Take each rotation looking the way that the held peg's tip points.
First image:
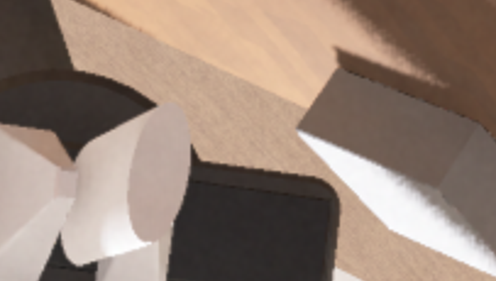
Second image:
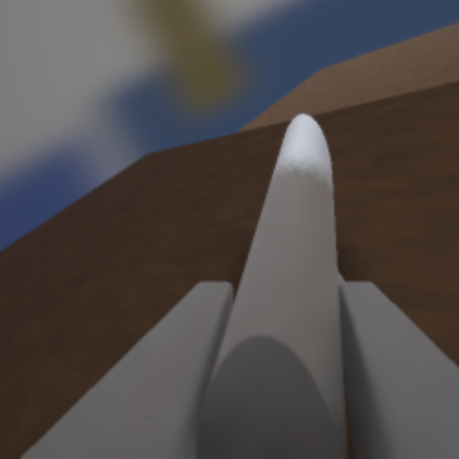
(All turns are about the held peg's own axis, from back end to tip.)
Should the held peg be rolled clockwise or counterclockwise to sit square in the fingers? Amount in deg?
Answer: Clockwise, 3.1°

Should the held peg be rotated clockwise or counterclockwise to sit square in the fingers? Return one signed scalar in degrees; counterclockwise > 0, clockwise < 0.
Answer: -3.1
